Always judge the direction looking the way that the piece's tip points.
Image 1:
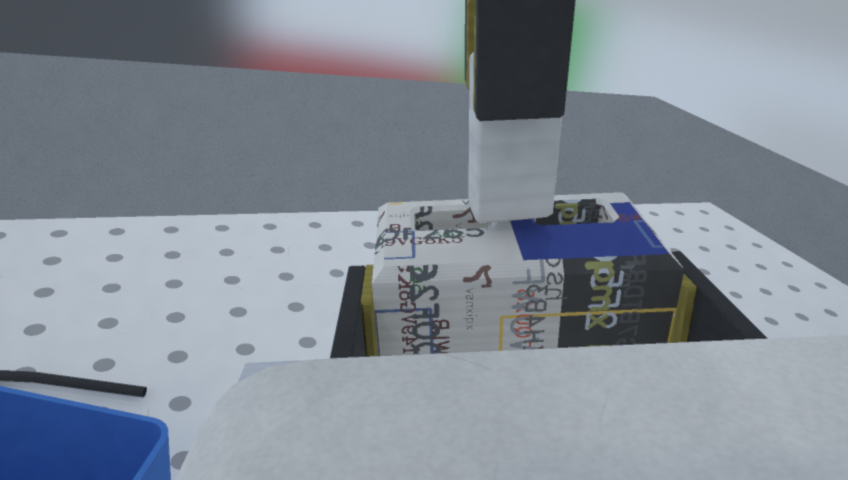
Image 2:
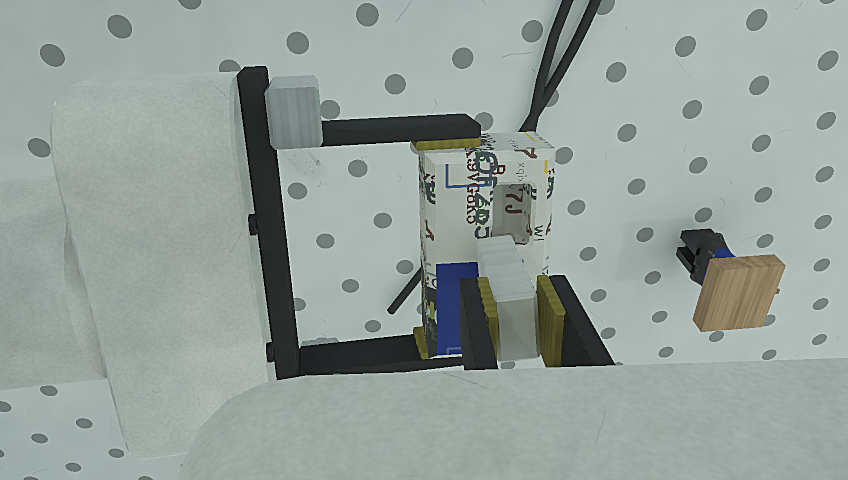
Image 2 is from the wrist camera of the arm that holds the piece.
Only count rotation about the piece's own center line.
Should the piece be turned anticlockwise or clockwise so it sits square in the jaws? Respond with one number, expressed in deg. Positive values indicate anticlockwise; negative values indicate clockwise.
-6

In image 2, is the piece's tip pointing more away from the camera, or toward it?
away

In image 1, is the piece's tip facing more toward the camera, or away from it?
away
